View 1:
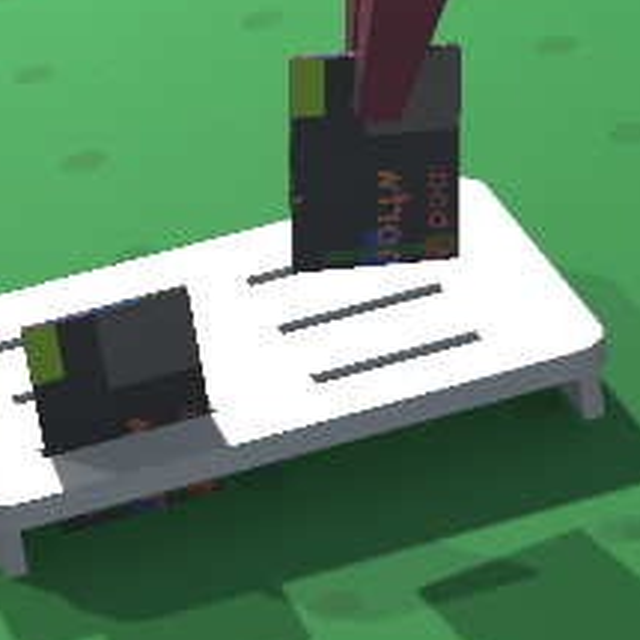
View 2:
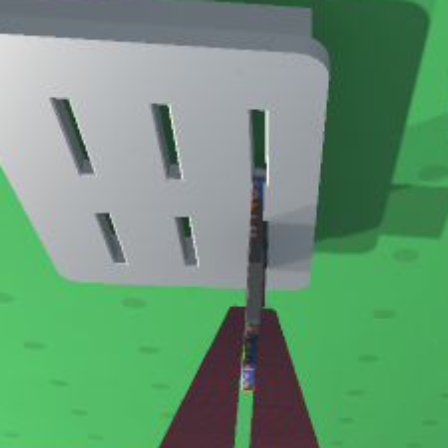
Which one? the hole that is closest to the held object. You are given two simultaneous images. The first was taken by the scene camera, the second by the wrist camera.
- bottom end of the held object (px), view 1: [374, 264]
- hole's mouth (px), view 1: [397, 357]
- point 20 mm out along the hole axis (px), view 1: [377, 230]
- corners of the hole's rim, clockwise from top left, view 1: [312, 375], [476, 331], [482, 338], [317, 383]
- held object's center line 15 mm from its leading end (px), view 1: [374, 165]
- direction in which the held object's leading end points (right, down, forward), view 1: [-0.01, 0.92, 0.40]
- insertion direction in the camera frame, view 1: [0.14, 0.90, 0.42]
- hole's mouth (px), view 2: [259, 150]
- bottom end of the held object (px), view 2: [255, 217]
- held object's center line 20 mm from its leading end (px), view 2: [252, 301]
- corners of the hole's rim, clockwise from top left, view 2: [250, 111], [265, 111], [266, 185], [253, 184]
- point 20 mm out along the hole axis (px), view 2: [253, 235]
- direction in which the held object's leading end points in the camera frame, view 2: [-0.04, -0.82, 0.57]
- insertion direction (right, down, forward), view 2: [-0.01, -0.90, 0.44]
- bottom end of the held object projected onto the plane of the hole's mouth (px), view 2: [259, 154]
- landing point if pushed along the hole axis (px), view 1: [390, 359]

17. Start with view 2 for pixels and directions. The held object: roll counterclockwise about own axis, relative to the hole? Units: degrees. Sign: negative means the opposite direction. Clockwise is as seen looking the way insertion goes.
-3

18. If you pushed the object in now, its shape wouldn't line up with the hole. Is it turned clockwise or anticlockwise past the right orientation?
It's turned clockwise past it.

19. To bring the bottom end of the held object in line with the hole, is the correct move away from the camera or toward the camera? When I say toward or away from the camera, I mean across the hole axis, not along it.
toward

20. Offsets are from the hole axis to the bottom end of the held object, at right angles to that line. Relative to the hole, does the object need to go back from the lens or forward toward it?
Forward toward the lens, 1.1 mm.

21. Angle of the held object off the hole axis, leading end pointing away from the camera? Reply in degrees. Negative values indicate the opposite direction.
9

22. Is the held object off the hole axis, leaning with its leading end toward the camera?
no

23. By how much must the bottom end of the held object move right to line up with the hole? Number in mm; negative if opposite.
-0.1
